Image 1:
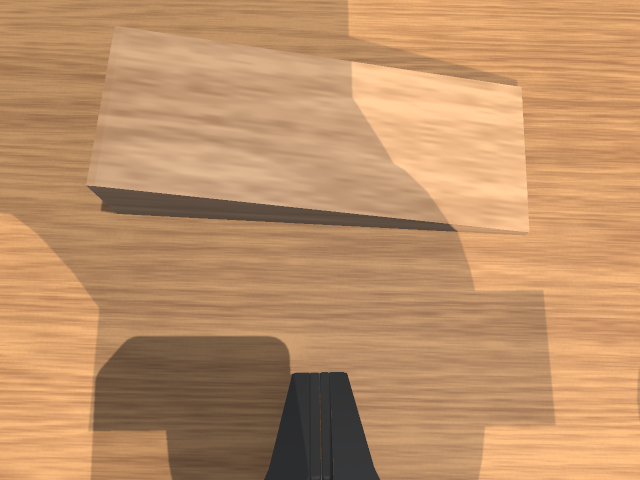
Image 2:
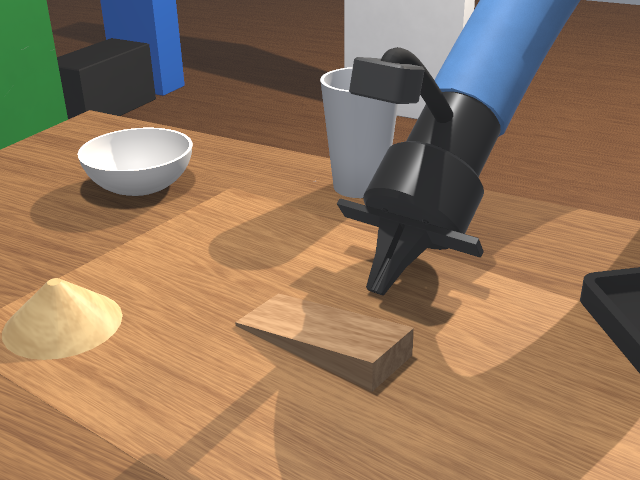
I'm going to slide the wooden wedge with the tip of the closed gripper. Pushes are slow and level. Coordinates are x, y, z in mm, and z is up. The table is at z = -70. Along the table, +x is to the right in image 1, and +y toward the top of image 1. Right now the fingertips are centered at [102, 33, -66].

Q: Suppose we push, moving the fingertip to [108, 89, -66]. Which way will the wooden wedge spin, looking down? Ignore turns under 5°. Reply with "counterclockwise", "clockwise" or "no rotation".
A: counterclockwise
